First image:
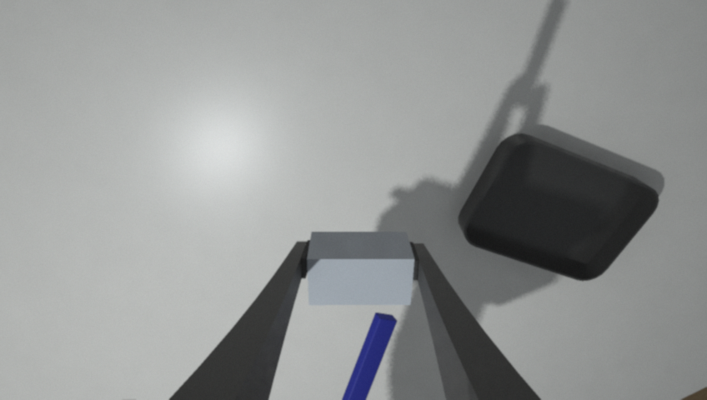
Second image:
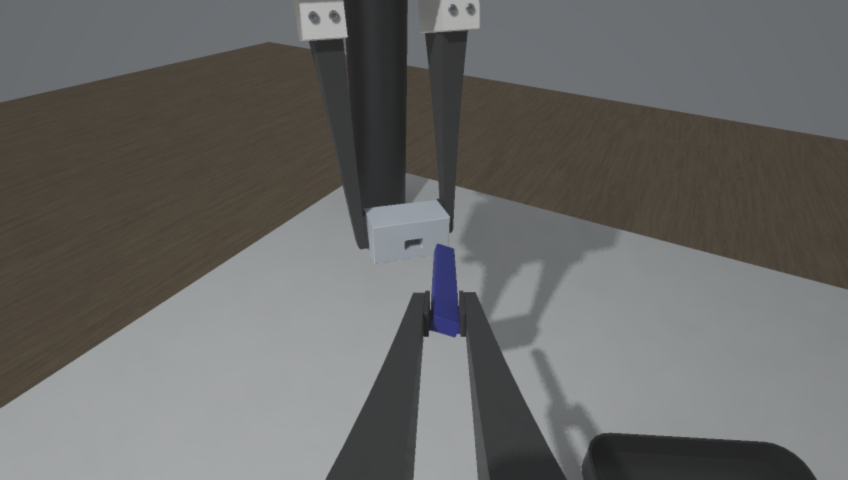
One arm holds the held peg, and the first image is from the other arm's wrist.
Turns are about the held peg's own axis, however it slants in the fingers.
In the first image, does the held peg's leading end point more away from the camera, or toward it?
toward
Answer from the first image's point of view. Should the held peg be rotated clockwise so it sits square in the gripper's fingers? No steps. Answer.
yes
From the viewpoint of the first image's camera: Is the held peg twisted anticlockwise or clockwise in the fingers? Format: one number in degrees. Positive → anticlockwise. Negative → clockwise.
19
